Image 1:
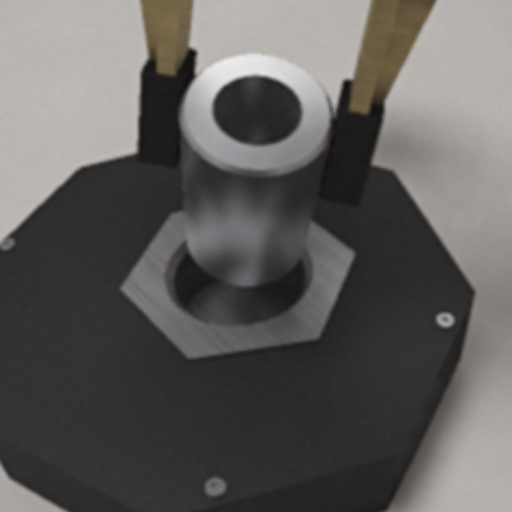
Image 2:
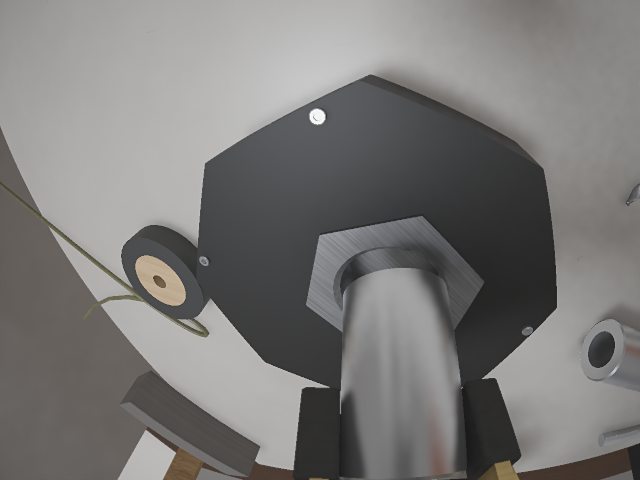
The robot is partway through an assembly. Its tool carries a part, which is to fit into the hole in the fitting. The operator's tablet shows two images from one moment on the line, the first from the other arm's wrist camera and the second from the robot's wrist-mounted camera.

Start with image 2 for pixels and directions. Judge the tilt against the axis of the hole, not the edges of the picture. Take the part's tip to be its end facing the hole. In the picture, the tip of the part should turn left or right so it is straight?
right

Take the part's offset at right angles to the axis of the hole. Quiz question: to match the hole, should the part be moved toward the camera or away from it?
Away from it

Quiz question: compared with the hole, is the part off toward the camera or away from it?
Toward it

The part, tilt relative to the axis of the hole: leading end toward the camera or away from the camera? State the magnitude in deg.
toward, 19°
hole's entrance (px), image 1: (238, 270)
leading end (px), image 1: (246, 231)
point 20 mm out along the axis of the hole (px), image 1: (232, 211)
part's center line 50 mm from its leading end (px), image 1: (256, 113)
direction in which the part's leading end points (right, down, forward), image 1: [-0.01, 0.37, 0.93]
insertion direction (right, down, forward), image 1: [0.10, 0.66, 0.74]
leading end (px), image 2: (395, 297)
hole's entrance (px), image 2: (390, 295)
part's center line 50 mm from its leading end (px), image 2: (402, 472)
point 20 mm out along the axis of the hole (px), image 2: (384, 342)
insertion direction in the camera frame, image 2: [0.24, -0.55, 0.80]
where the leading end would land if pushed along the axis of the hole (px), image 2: (396, 280)
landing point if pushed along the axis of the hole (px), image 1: (248, 253)

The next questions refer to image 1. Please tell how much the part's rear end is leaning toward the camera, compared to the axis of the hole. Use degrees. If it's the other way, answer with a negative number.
+20

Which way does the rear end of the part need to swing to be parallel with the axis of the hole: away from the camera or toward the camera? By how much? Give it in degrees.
away, 20°
